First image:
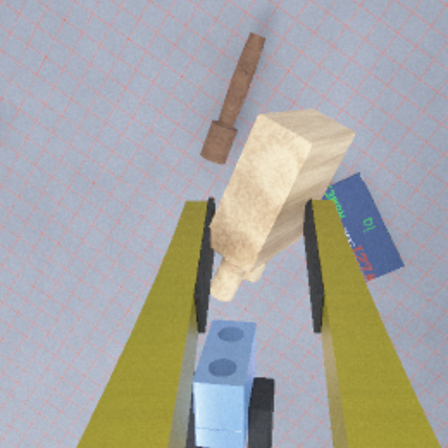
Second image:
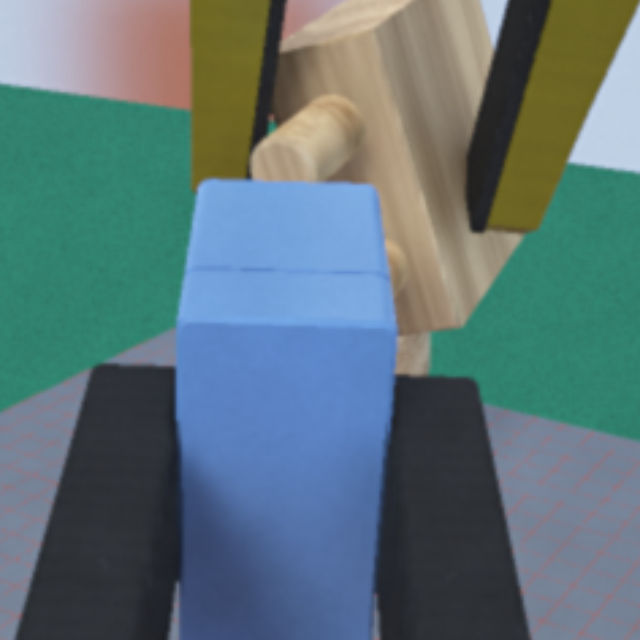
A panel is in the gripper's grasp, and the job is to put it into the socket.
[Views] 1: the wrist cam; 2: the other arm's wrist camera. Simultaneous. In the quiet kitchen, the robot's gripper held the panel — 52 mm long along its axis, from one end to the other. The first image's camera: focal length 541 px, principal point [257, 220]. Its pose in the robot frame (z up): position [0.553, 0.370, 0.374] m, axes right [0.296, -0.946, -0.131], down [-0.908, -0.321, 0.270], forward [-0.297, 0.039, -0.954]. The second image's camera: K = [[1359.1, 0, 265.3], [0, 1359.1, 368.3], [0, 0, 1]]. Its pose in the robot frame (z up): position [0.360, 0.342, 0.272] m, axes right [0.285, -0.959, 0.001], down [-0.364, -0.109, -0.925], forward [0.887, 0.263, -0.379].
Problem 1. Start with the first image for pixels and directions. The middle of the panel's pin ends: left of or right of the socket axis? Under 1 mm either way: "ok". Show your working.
Tip at [234, 284], socket at [227, 350]
Gap along the axis ≈ 22.6 mm
Pushed straight in, it lands at [234, 349]
Its miss has a component of 7.7 px right
Scale that way ≈ 3.29 px/mm
Offset = 7.7 / 3.29 = 2.3 mm
Final answer: right
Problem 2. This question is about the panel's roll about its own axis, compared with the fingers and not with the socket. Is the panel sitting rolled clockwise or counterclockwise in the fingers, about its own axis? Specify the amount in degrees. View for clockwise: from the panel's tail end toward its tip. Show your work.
Across its tip, its midline runs from [224, 277] to [244, 291]
Square in the fingers, that would run from [223, 280] to [245, 288]
So it's rolled about 28° clockwise
Final answer: clockwise, 28 degrees
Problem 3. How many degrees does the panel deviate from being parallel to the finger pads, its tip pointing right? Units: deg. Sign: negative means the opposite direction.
-24
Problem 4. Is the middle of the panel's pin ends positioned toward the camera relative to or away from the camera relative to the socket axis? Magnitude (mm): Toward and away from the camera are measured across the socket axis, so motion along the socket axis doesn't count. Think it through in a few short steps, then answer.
The first image: tip at [234, 284], socket at [227, 350]
The second image: tip at [306, 248], socket at [282, 349]
Let g be the gap along the axis, d the offset away from the first image's camera, and s the offset to the right in the first image
s ≈ 2.3 mm
In the first image it looks 18.3 mm out along the axis: 0.8 g + 0.6 d - 0.01 s = 18.3
In the second image it looks 10.3 mm out along the axis: 0.49 g - 0.86 d - 0.15 s = 10.3
Solving: g = 22.6 mm, d = 0.5 mm
Final answer: away, 0.5 mm
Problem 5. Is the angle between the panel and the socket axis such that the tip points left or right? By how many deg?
left, 22 degrees
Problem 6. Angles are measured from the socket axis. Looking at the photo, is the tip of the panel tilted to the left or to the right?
To the left.
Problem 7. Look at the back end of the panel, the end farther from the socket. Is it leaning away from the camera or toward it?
Toward it
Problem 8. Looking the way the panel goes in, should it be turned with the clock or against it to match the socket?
Against it
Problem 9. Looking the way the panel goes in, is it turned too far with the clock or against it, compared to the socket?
With it
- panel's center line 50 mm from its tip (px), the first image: [309, 129]
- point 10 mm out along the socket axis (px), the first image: [226, 322]
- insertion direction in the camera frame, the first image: [-0.01, 0.92, 0.40]
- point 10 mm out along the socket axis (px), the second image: [283, 297]
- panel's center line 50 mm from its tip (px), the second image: [449, 105]
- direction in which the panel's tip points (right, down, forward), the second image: [-0.40, 0.45, -0.80]
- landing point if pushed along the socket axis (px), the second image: [308, 358]
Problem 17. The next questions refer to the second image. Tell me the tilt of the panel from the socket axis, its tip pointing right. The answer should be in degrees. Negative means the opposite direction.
-23
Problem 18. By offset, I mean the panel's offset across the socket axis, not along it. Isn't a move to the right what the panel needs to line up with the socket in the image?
No
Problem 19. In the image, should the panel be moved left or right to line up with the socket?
Left
